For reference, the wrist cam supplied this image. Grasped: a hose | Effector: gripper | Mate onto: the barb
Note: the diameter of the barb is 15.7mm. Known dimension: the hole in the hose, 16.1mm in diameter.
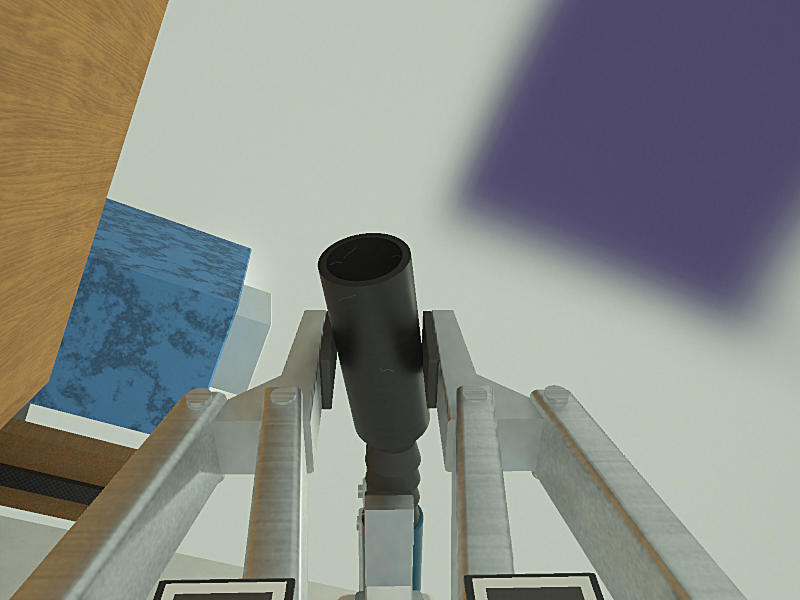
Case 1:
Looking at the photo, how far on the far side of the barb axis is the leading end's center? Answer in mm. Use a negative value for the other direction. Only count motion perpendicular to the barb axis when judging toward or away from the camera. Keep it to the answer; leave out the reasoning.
-5
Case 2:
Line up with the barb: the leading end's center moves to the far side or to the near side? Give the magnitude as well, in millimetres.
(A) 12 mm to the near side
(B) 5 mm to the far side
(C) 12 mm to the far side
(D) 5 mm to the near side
B
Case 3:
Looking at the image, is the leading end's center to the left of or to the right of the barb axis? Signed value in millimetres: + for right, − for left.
0
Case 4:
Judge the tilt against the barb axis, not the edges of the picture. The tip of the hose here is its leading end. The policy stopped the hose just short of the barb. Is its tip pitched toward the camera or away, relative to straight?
Its tip is pitched away from the camera.
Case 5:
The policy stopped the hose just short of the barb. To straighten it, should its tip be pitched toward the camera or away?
Its tip should be pitched toward the camera.
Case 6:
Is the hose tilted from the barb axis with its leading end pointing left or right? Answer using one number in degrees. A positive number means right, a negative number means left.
6.9
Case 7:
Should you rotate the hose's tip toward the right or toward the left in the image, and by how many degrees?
Toward the left, 6.9°
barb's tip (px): (393, 439)
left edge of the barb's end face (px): (370, 439)
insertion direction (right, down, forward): [-0.01, 0.90, 0.43]
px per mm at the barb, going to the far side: 2.3
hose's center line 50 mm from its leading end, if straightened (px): (393, 235)
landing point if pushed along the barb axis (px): (391, 452)
